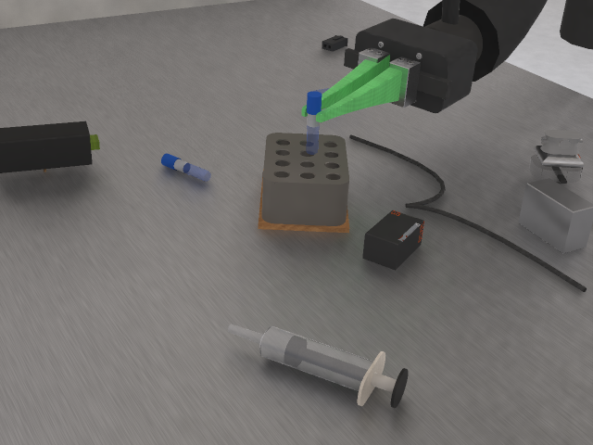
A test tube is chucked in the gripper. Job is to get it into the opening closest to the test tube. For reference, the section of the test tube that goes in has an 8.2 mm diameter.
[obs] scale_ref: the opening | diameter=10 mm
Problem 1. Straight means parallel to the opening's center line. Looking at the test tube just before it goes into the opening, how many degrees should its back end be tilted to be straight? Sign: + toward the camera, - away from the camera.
-4°

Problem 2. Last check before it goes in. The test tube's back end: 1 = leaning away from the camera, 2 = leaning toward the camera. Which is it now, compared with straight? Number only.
2

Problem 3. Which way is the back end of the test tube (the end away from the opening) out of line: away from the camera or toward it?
Toward it

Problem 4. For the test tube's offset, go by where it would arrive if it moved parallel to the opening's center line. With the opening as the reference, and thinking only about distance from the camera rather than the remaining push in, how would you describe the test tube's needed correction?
Closer to the camera

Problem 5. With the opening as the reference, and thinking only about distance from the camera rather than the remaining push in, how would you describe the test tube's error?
Further from the camera than the target

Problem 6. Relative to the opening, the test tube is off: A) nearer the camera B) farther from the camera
B

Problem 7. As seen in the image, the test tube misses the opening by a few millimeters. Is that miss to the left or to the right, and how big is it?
To the right, 2.7 mm

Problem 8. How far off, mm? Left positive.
-2.7 mm
